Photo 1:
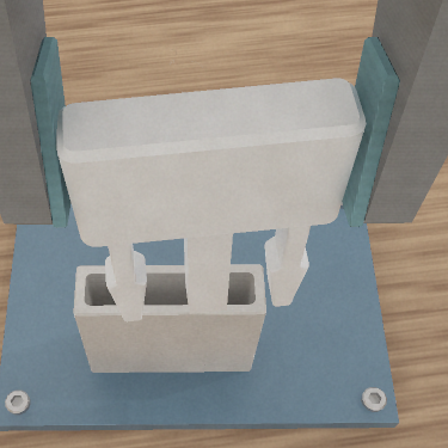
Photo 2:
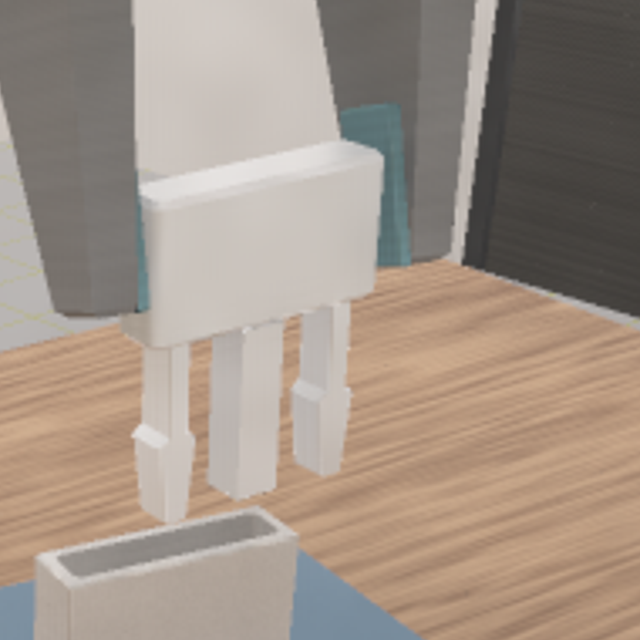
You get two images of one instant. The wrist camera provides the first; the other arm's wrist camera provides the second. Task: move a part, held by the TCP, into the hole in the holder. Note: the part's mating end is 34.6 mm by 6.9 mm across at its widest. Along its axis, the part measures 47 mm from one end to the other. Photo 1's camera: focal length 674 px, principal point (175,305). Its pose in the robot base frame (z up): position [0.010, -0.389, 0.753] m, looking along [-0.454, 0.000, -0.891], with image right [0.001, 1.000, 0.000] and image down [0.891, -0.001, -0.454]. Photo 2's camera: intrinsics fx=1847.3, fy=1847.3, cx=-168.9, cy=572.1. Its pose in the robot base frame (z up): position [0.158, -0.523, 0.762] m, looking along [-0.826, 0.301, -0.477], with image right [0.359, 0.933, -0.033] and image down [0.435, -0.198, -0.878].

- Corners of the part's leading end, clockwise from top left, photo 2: (138,506), (310,455), (341,471), (167,524)
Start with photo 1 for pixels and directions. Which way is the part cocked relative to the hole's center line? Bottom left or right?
Right
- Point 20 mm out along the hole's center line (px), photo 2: (175,423)
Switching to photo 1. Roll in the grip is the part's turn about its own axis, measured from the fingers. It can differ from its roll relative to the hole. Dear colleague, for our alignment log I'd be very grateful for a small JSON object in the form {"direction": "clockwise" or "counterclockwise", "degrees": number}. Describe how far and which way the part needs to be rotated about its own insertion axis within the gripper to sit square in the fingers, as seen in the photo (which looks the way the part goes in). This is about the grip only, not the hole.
{"direction": "clockwise", "degrees": 5}
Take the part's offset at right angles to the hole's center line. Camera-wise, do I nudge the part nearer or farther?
farther
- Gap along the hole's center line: 1.15 cm
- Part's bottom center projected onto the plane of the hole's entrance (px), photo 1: (203,323)
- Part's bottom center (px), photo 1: (205,297)
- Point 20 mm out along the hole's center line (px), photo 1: (169,236)
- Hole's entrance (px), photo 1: (169,288)
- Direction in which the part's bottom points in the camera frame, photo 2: [0.07, 0.88, 0.47]
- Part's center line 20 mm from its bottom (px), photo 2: (246,360)
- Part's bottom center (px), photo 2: (241,488)
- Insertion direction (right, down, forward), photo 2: [0.03, 0.88, 0.48]
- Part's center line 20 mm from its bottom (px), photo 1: (206,237)
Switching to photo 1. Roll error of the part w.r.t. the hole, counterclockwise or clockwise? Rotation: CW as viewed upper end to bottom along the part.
Counterclockwise
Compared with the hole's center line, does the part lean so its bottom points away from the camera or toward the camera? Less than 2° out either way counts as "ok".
ok
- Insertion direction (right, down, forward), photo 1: [0.00, 0.45, 0.89]
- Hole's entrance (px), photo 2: (168,544)
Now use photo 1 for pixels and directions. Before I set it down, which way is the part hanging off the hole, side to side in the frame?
Right
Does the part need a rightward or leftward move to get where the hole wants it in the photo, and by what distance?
Leftward, 7.1 mm
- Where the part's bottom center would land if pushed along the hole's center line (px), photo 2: (235,558)
